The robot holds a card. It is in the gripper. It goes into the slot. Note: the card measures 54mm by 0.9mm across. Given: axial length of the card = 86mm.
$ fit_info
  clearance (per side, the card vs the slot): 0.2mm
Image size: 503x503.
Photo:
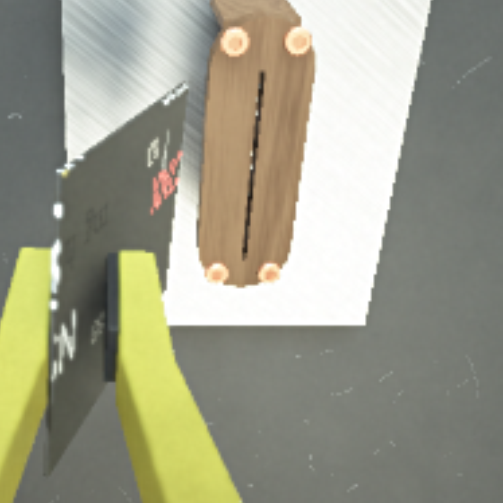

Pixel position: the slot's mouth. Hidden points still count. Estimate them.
(252, 172)
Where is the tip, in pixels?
(175, 190)
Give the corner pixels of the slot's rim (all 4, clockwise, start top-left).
(259, 75), (264, 75), (246, 257), (241, 257)
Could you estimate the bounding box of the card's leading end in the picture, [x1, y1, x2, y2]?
[163, 86, 188, 284]
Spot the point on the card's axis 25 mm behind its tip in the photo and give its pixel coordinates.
(150, 220)
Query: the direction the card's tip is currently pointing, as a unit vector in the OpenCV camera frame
[0.33, -0.38, 0.86]
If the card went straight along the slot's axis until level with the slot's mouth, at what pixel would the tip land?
(171, 165)
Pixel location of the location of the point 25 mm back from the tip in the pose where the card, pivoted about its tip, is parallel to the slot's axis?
(184, 239)
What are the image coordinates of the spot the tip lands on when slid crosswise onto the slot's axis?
(262, 197)
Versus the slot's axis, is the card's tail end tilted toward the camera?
yes
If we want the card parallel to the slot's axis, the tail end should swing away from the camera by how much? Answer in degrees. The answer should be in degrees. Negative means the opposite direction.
14
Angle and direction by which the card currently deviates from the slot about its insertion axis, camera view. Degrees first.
3° clockwise
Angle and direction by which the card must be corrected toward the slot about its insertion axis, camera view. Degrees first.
3° counterclockwise
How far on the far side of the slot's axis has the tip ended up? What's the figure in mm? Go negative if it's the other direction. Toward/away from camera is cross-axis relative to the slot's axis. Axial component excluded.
-8.7
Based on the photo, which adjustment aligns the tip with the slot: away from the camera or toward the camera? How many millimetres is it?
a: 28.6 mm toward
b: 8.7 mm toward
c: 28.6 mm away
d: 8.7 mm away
d
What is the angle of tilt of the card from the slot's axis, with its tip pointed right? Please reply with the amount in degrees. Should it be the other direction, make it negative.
14
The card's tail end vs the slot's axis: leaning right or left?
left
